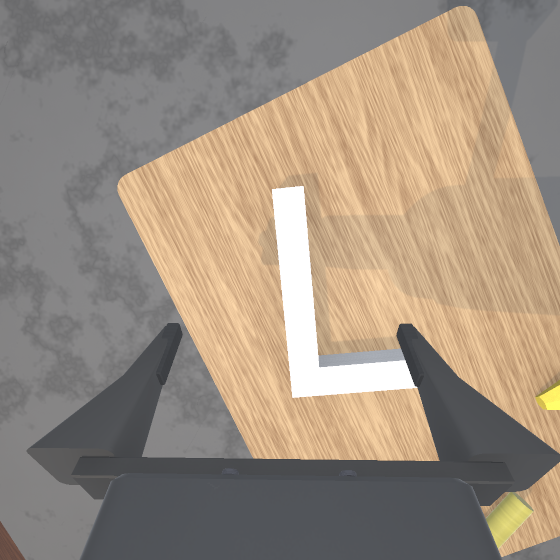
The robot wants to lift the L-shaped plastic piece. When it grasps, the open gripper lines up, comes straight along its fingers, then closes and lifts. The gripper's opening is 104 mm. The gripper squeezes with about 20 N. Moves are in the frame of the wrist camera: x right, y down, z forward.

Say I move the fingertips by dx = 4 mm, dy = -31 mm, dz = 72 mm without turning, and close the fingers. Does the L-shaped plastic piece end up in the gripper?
Yes.
